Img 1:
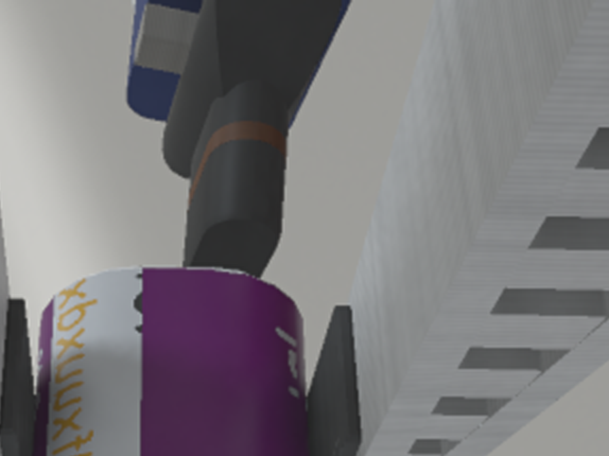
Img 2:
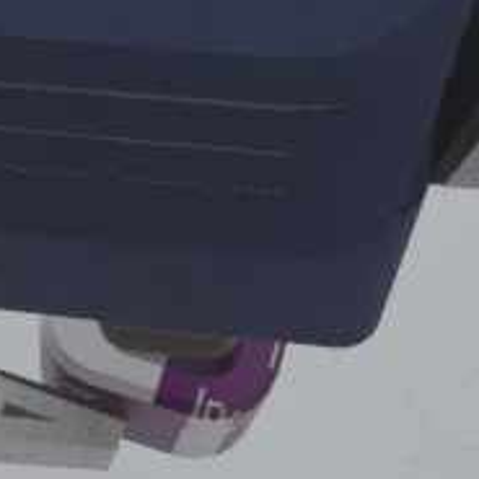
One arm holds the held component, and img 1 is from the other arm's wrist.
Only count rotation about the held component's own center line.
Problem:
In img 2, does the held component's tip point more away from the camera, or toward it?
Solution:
away
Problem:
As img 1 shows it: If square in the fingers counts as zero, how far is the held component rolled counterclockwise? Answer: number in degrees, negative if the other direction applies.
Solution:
6
